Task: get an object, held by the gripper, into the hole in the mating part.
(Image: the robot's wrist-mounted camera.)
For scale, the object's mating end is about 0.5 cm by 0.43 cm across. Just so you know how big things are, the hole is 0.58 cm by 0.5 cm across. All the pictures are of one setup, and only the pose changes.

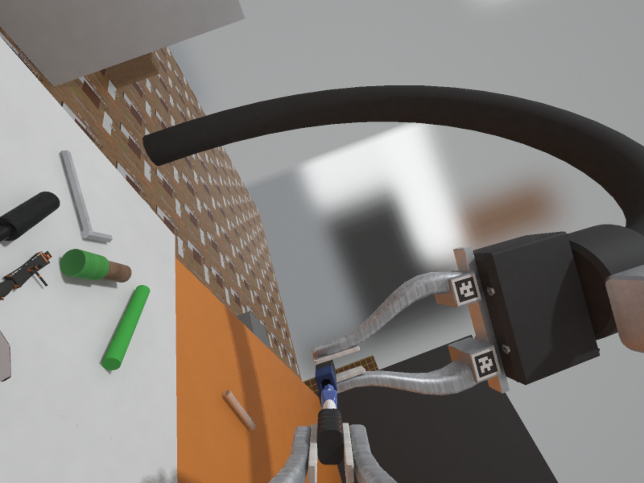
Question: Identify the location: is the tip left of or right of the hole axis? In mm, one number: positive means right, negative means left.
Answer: 1.3
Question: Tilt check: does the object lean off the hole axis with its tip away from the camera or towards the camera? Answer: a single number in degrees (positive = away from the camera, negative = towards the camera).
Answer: 0
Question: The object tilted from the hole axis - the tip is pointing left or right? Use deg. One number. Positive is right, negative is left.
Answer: 0
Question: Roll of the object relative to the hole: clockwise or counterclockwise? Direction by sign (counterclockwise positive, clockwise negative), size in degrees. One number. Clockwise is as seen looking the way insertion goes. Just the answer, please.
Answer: -16
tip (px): x=328, y=388
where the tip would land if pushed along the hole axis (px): x=328, y=384
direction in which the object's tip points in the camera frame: [-0.01, 0.02, 1.00]

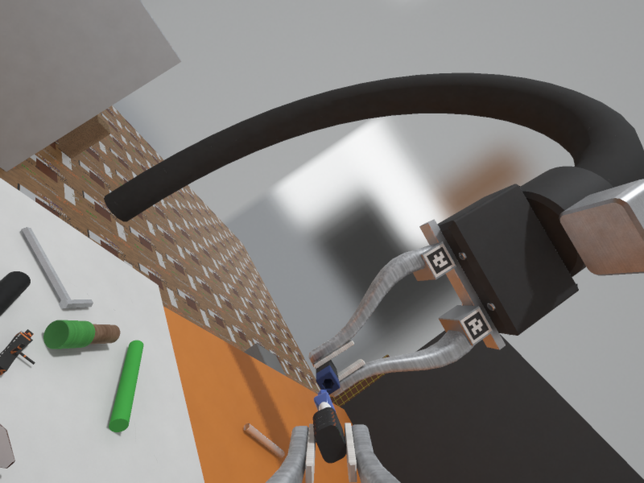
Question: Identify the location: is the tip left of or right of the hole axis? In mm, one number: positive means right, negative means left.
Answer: -2.9
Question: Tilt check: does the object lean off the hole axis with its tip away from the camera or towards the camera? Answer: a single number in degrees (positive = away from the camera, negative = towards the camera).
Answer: 2
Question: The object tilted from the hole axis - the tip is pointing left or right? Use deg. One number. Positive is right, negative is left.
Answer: -2
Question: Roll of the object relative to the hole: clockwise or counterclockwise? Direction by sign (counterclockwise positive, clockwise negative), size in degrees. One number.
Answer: -8
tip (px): x=322, y=394
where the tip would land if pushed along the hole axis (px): x=322, y=387
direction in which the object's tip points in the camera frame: [-0.07, 0.09, 0.99]

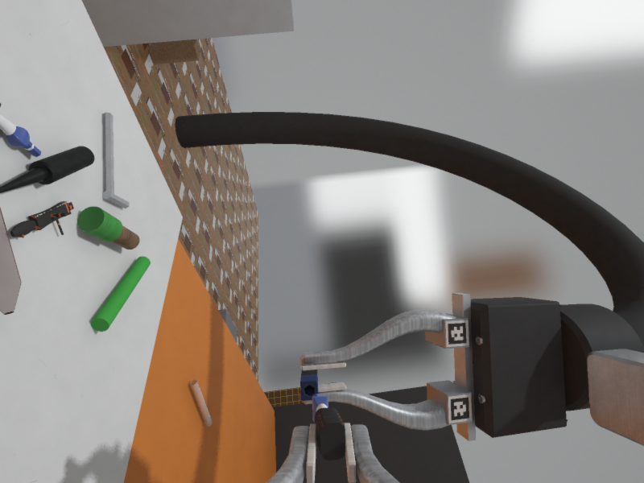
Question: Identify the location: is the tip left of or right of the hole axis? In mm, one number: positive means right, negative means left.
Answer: 3.5
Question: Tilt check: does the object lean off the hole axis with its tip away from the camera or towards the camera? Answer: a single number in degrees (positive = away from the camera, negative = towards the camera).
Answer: 5
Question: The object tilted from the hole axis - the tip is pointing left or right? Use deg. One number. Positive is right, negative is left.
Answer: -6
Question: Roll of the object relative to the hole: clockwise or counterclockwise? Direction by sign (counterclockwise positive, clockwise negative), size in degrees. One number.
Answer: -2
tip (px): x=316, y=398
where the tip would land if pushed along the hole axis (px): x=316, y=388
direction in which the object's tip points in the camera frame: [-0.15, 0.14, 0.98]

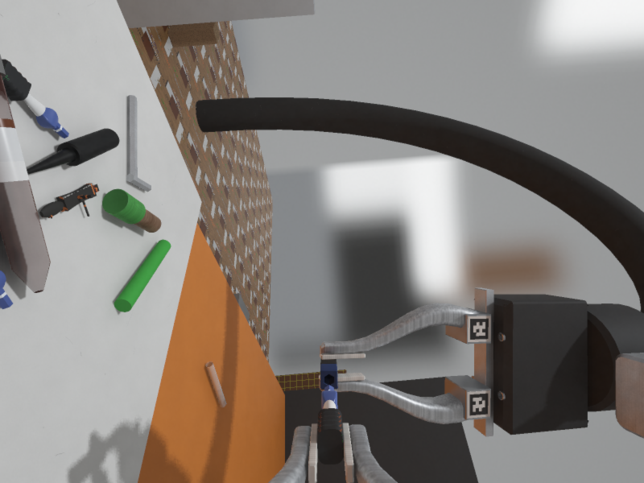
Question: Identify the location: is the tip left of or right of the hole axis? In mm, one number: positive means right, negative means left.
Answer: 0.0
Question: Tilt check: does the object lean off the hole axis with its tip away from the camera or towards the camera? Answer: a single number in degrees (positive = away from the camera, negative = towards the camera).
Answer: 0
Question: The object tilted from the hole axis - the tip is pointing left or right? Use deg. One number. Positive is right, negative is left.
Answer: 0
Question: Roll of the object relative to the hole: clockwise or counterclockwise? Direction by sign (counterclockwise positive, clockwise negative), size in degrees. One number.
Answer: 0
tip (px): x=329, y=390
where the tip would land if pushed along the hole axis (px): x=329, y=379
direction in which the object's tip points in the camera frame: [0.00, 0.03, 1.00]
